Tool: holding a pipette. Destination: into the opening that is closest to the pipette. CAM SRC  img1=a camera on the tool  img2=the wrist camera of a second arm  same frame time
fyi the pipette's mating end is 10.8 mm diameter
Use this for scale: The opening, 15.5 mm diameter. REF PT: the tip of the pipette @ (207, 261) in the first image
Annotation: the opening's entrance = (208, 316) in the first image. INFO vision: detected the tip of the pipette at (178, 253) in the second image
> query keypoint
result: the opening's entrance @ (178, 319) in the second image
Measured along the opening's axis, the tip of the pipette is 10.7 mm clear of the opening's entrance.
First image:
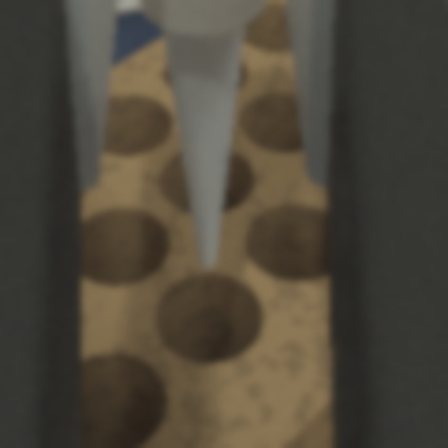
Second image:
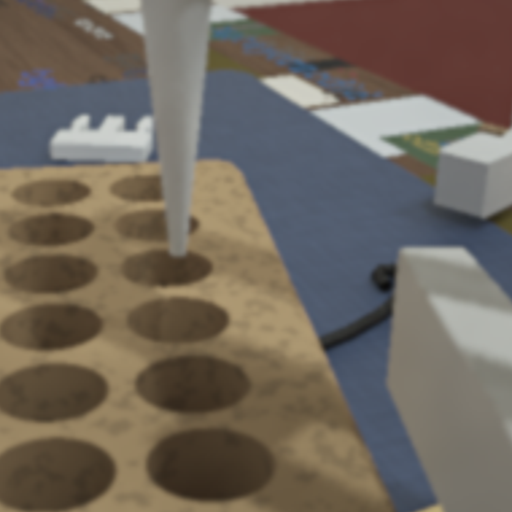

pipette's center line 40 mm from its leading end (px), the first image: (203, 21)
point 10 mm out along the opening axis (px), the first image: (207, 264)
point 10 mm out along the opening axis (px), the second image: (177, 257)
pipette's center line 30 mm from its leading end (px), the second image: (176, 41)
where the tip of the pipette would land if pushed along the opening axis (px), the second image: (178, 319)
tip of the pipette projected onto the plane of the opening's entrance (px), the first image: (208, 317)
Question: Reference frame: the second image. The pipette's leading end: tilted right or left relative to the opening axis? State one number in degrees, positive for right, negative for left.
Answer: 0
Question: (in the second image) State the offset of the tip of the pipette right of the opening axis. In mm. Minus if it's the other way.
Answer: 0.1
